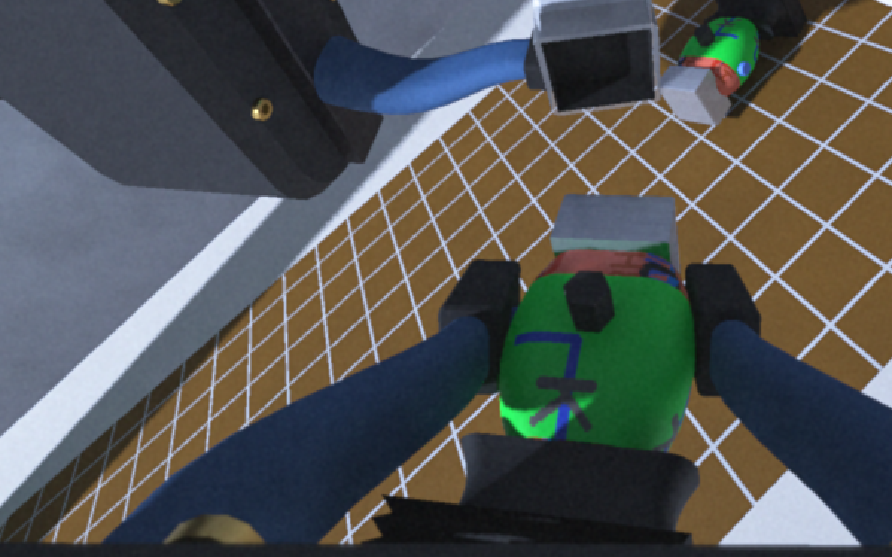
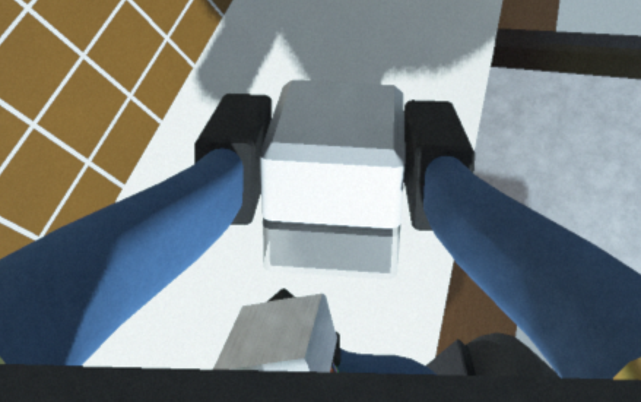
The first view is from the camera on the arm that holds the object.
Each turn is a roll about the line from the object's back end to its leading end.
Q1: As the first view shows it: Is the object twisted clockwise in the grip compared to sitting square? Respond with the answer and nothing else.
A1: no
